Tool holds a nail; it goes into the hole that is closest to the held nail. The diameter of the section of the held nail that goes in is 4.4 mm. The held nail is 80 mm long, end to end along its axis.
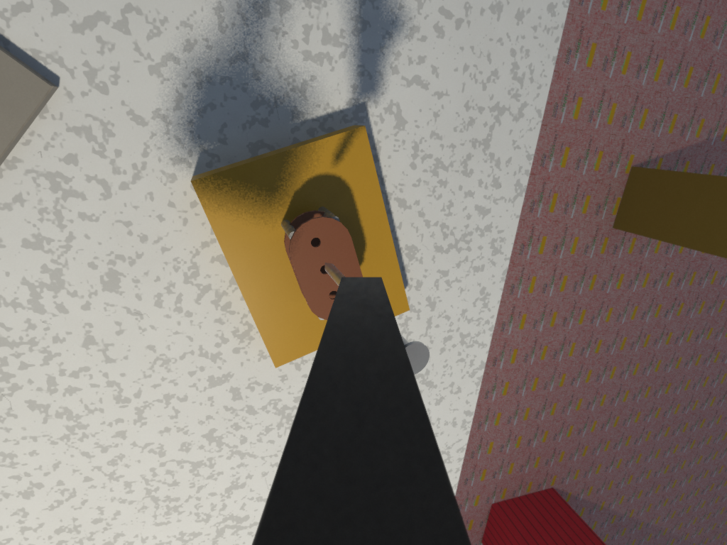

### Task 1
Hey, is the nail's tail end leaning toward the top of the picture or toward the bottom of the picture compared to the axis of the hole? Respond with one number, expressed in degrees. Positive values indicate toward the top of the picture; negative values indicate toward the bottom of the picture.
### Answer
0
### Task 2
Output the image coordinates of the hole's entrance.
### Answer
(315, 242)
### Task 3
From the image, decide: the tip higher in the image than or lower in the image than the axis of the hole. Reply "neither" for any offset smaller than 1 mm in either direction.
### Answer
Lower
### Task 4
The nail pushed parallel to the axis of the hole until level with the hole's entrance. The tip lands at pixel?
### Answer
(311, 245)
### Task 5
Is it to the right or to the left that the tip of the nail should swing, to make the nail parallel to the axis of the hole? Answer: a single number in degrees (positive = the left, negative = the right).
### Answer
-2
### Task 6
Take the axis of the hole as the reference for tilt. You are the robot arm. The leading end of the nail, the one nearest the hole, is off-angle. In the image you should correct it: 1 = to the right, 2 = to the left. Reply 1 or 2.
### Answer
1
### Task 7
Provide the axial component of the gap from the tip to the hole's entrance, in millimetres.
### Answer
28 mm
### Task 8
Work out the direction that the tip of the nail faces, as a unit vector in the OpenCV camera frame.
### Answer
[-0.36, -0.33, 0.87]
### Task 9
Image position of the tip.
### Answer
(325, 263)
